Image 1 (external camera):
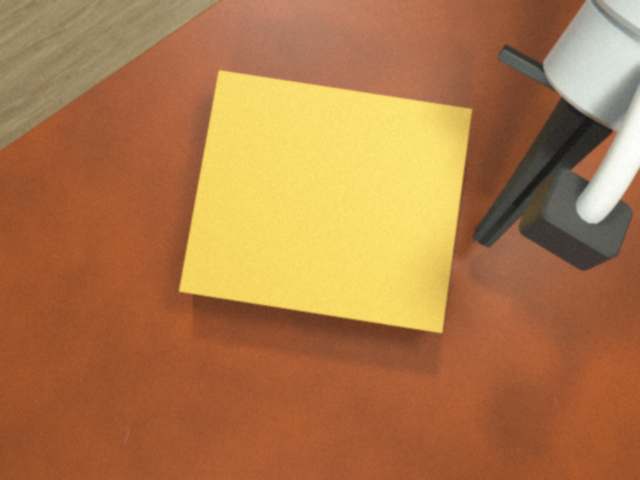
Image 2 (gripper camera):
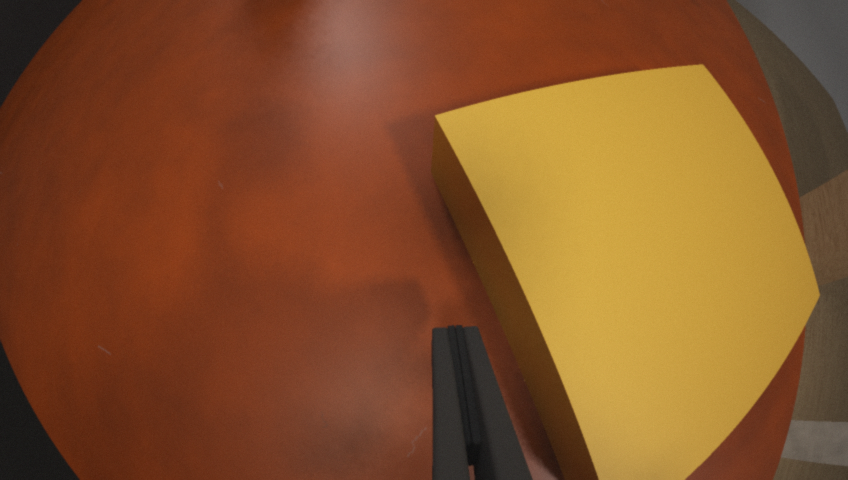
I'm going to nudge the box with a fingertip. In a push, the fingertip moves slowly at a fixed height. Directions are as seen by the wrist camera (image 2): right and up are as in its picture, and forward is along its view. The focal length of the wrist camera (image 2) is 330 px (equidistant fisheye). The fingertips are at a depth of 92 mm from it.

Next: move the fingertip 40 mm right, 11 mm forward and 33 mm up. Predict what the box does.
It slides, and turns clockwise by about 10° (seen from above).

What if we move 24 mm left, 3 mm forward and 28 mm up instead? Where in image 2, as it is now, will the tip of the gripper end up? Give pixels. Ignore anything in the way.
(370, 242)
